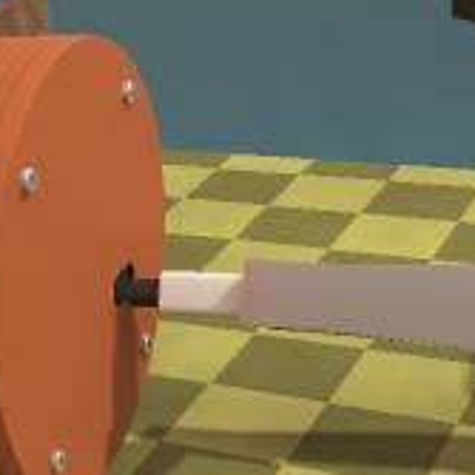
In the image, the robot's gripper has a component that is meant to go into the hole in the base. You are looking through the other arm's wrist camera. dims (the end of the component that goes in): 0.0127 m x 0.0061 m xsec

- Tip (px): x=132, y=292
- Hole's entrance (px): x=124, y=284
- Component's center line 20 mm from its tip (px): x=219, y=296
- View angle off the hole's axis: 70°
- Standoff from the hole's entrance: 2 mm
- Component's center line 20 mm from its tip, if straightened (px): x=217, y=299
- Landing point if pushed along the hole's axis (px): x=124, y=291
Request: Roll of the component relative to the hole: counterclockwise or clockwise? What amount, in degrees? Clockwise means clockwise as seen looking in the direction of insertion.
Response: Clockwise, 28°
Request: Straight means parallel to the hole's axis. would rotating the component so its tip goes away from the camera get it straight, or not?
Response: yes
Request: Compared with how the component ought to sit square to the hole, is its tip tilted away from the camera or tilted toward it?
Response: Toward it
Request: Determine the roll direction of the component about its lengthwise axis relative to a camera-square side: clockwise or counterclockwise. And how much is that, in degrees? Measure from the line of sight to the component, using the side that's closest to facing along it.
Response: Clockwise, 3°
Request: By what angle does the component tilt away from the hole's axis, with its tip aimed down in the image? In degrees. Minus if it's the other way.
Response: 2
